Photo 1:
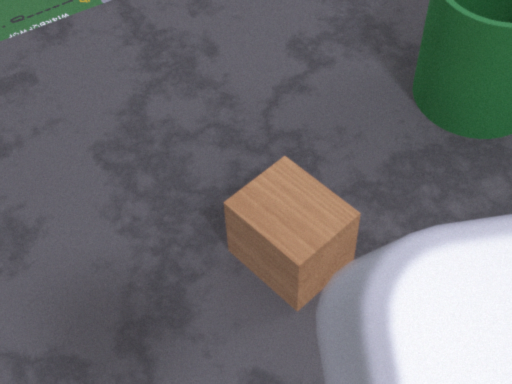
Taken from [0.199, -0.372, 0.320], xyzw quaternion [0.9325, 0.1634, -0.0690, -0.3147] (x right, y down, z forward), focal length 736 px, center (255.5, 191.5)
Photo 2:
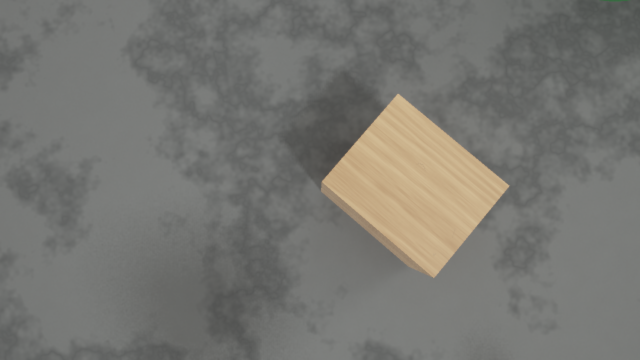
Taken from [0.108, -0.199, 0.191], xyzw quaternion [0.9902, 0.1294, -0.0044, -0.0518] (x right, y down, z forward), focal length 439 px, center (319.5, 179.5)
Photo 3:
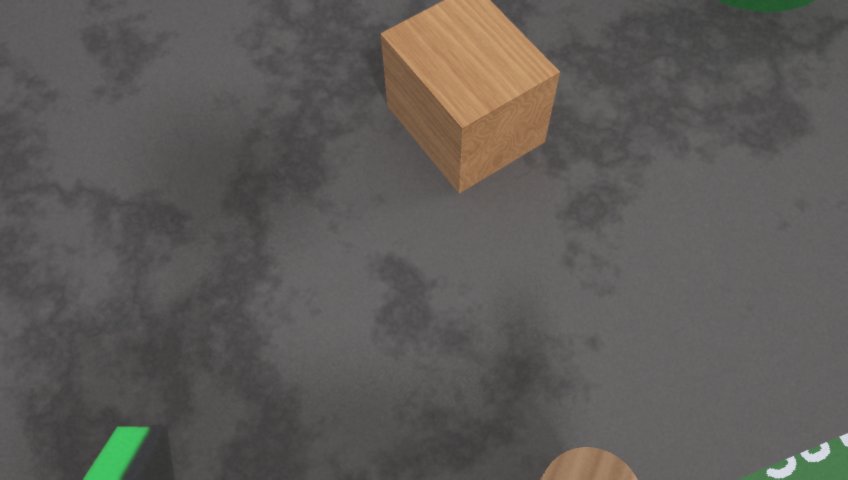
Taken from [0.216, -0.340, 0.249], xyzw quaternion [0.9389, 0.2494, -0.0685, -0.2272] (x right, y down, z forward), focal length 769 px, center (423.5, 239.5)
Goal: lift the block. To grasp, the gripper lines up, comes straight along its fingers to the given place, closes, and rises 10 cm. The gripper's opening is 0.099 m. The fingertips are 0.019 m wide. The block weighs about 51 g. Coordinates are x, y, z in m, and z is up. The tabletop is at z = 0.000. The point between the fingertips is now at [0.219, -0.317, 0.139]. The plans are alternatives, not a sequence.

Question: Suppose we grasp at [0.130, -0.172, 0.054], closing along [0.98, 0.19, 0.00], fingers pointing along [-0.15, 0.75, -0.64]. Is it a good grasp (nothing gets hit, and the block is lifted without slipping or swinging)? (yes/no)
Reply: no

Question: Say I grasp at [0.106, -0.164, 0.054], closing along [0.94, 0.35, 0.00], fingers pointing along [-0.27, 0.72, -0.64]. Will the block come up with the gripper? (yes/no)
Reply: no

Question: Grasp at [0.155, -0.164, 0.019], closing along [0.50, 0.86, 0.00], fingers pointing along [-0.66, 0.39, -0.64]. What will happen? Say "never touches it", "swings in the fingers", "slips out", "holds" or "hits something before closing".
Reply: holds

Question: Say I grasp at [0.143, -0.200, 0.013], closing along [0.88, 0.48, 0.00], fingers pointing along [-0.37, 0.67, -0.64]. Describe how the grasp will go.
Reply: It slips out as the fingers close.

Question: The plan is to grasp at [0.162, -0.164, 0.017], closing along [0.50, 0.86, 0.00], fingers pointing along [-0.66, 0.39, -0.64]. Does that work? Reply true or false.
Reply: true

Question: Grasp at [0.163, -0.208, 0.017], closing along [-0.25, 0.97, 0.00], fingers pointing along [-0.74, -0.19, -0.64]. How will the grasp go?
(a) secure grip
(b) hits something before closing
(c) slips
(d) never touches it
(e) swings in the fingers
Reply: b

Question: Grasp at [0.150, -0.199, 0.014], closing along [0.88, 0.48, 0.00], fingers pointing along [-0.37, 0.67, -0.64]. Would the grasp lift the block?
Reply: No.
